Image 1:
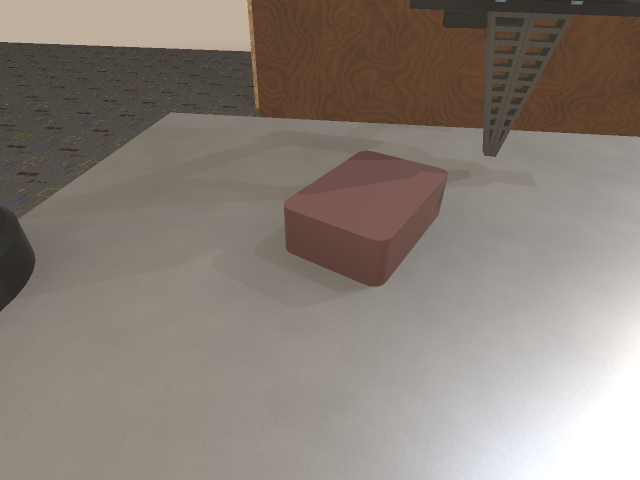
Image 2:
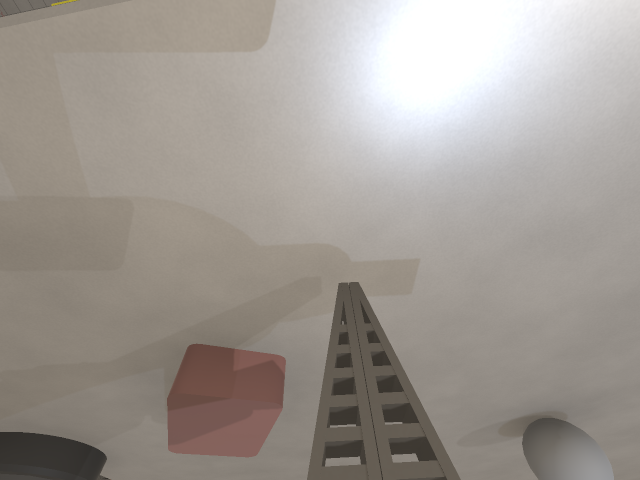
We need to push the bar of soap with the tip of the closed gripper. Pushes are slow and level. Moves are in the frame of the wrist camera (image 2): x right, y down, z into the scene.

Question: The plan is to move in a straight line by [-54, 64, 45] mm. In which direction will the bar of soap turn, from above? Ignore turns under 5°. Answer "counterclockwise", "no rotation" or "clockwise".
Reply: no rotation
